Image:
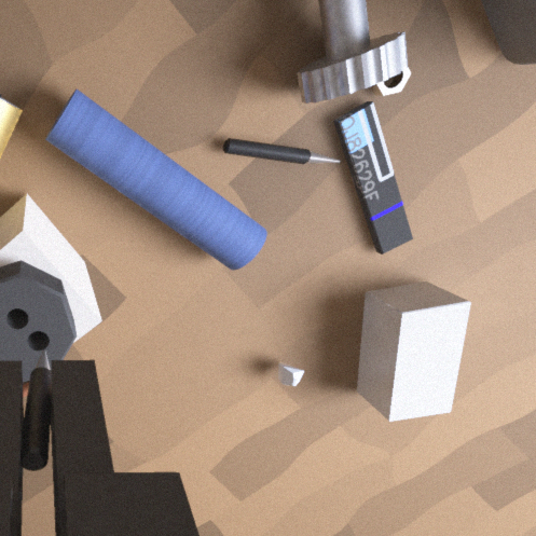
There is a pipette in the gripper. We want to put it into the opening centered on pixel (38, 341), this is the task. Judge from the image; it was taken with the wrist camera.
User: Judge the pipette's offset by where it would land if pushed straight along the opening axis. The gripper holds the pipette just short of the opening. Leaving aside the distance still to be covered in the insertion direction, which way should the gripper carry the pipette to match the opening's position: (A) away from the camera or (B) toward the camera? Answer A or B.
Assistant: A
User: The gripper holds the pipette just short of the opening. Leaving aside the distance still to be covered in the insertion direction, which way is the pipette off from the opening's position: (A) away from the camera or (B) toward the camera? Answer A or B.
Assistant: B
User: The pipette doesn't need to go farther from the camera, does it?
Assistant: Yes, it does.
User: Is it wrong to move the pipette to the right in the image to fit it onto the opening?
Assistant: Yes
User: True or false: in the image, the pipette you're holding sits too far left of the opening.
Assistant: False
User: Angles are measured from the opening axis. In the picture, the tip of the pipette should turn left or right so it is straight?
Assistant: left
